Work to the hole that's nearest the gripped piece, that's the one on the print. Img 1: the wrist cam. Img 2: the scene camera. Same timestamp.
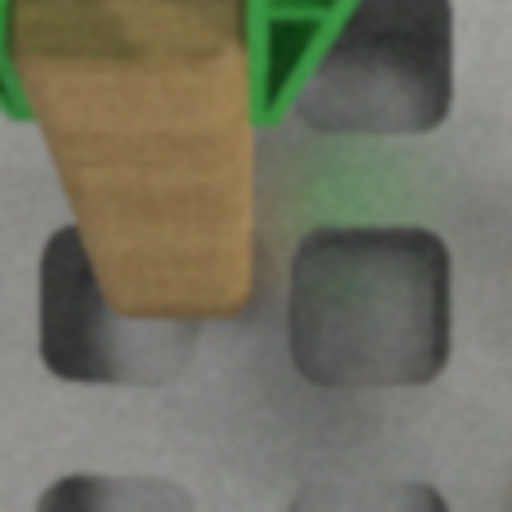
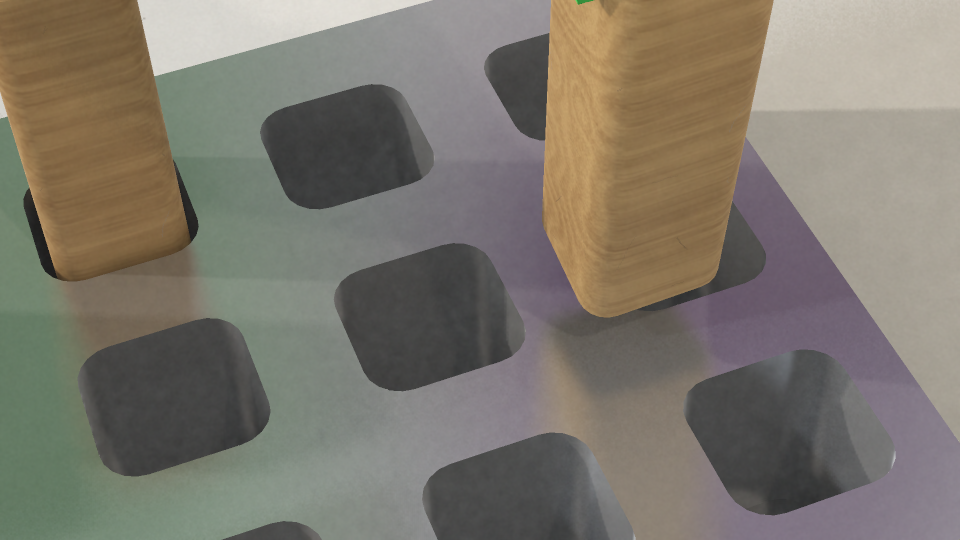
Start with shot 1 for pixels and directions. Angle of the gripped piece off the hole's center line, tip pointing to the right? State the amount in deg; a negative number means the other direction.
-2.8
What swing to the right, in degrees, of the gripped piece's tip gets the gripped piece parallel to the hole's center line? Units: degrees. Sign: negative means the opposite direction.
2.8
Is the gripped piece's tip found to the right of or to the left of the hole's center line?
right
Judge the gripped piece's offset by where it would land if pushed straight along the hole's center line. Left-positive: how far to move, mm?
9.7 mm
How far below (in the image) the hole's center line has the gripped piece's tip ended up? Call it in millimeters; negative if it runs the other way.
-6.8
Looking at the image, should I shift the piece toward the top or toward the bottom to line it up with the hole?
Shift it toward the bottom of the image.
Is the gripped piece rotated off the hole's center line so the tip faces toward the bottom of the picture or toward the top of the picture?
down
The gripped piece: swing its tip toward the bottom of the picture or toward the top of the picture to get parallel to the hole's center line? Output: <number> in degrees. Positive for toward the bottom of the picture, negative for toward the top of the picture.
-11.6
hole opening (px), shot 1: x=118, y=303
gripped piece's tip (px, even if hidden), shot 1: x=178, y=251
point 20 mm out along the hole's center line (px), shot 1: x=97, y=296
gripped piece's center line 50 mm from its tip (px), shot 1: x=155, y=117
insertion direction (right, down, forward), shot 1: [0.03, 0.04, 1.00]
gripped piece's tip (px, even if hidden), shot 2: x=629, y=244
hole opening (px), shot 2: x=669, y=239
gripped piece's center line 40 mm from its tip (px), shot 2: x=650, y=67
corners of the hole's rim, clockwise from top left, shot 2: x=563, y=208, x=707, y=164, x=779, y=271, x=628, y=320
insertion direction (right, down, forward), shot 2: [0.04, 0.67, 0.74]
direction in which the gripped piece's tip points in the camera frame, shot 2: [0.01, 0.50, 0.86]
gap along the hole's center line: 9.9 mm
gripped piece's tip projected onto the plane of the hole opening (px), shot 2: x=627, y=292
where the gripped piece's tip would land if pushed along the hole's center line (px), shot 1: x=185, y=256
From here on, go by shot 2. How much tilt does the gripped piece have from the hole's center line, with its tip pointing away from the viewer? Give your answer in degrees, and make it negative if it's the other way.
11.6
